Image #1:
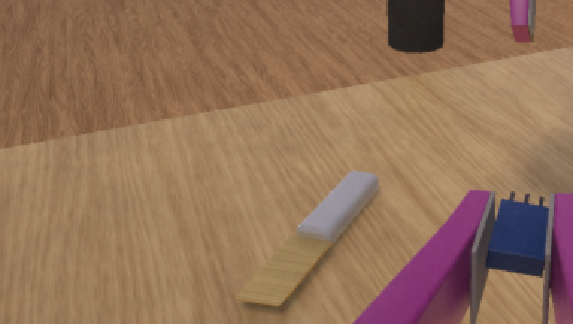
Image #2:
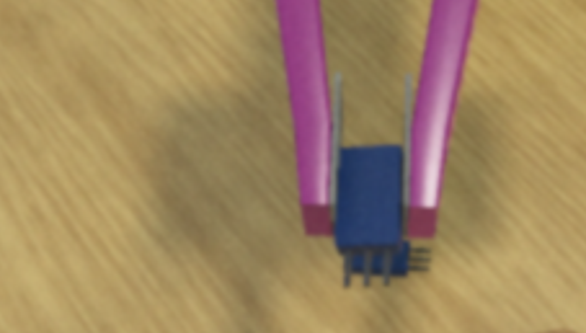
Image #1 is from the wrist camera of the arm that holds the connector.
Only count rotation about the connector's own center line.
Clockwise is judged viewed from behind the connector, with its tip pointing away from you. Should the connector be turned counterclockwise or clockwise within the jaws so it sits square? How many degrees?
Counterclockwise, 8.9°
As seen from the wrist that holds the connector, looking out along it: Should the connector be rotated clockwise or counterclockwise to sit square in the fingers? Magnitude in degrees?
Counterclockwise, 8.9°
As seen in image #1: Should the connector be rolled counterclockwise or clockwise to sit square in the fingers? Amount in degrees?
Counterclockwise, 8.9°
